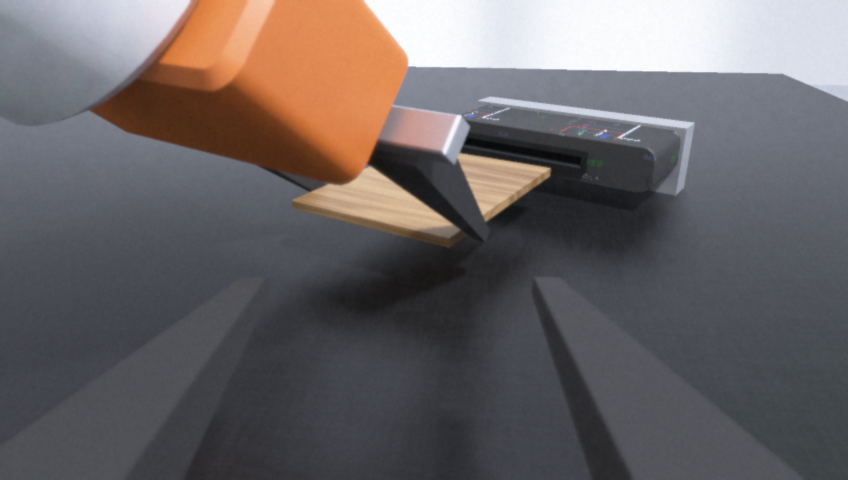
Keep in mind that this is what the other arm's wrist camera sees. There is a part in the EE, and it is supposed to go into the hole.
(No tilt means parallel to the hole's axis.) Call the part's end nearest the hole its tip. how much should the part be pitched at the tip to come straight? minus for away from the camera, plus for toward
+3°

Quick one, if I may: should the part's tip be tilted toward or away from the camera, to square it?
Toward

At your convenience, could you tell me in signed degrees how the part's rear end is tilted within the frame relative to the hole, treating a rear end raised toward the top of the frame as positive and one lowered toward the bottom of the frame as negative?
-2°

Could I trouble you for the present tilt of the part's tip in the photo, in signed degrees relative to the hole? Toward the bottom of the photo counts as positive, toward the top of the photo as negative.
-2°
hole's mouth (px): [513, 150]
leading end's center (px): [480, 160]
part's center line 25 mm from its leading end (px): [453, 174]
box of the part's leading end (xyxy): [417, 146, 550, 175]
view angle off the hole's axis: 31°
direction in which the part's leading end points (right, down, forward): [0.52, -0.34, 0.78]
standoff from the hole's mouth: 27.7 mm
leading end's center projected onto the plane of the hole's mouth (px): [509, 147]
